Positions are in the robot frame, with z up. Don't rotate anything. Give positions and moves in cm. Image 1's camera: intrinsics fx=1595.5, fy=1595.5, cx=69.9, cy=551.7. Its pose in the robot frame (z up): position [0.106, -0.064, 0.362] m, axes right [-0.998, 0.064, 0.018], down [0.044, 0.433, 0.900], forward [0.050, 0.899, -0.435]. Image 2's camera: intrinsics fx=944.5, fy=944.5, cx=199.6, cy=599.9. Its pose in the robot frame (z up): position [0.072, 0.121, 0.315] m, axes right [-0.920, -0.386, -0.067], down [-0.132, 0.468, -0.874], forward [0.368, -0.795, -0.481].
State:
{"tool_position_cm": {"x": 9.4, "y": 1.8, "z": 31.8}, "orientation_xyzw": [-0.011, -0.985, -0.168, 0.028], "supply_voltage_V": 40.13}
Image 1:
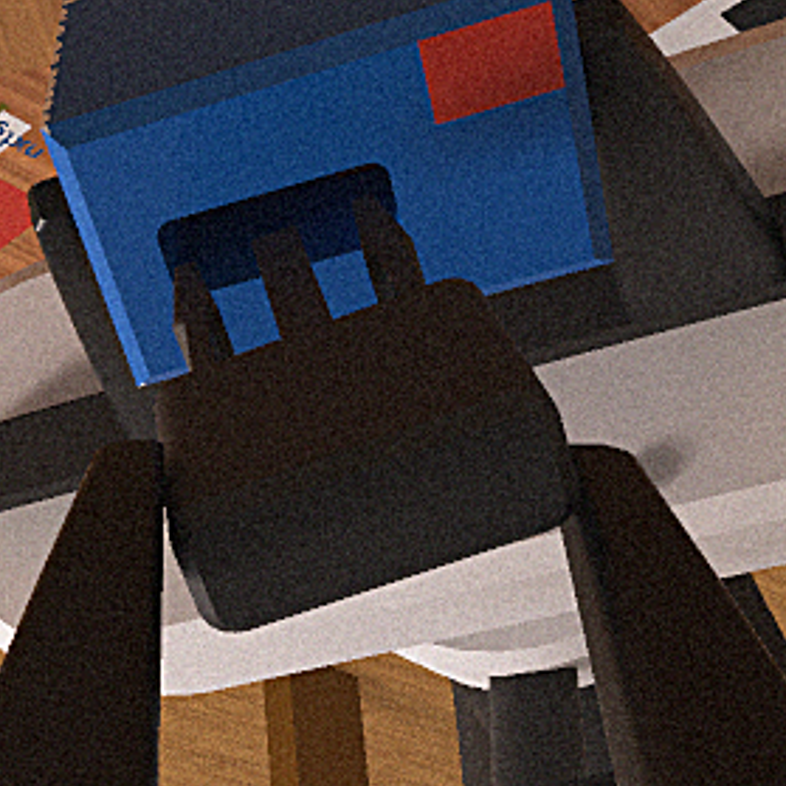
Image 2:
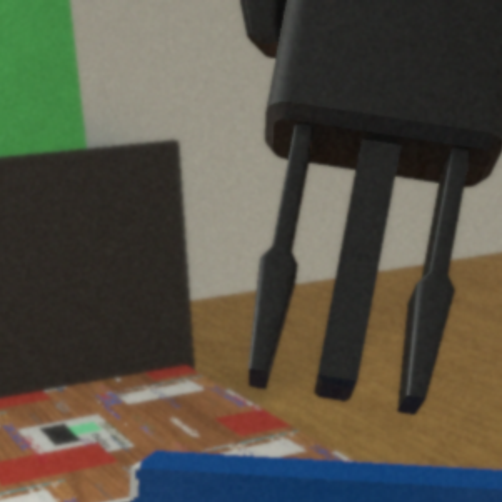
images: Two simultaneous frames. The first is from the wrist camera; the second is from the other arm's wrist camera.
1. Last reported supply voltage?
40.13 V
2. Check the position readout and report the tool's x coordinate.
9.4 cm
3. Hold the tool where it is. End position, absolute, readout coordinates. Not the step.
{"x": 9.4, "y": 1.8, "z": 31.8}
